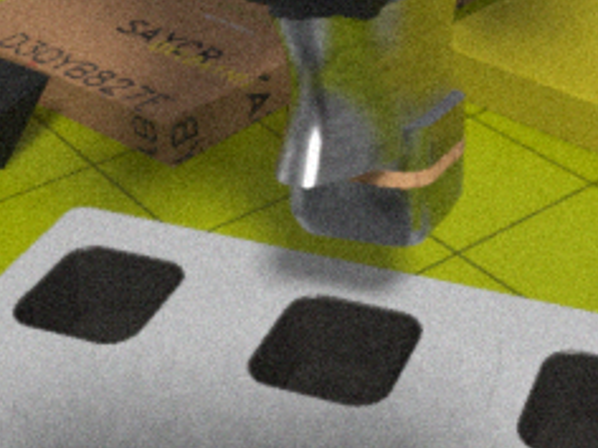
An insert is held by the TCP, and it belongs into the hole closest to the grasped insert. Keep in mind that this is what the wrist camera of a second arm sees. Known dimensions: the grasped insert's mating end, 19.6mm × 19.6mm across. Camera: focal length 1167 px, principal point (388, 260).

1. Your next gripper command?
Swing the insert's back end 12° toward the camera, pivoting on its tip. Shift the insert 6.8 mm left. Then slide it straight in.
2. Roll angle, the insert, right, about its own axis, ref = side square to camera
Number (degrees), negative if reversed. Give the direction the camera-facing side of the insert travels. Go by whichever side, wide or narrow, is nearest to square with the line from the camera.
-22
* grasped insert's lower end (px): (378, 218)
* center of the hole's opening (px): (336, 347)
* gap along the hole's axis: 22.6 mm
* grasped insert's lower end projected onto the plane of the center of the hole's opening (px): (382, 345)
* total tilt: 13°
